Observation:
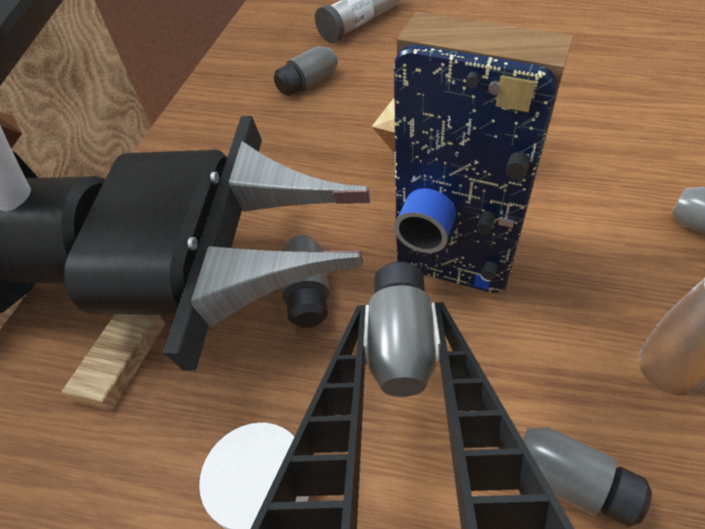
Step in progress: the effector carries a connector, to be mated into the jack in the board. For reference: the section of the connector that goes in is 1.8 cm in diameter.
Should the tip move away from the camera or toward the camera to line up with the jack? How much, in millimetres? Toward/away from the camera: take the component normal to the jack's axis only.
8.6 mm away
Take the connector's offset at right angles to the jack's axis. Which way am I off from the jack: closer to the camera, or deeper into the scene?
Closer to the camera.
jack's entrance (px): (420, 233)
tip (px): (398, 272)
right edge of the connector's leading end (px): (415, 274)
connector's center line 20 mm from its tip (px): (400, 318)
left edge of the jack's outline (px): (399, 224)
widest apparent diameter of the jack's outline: 45 px
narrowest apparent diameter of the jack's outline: 29 px
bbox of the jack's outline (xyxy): [399, 216, 441, 249]
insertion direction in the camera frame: [0.34, -0.74, 0.57]
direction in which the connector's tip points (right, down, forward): [-0.02, -0.79, 0.61]
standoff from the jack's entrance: 28.7 mm
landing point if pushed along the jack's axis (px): (422, 218)
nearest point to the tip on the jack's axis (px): (397, 285)
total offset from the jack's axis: 8.8 mm
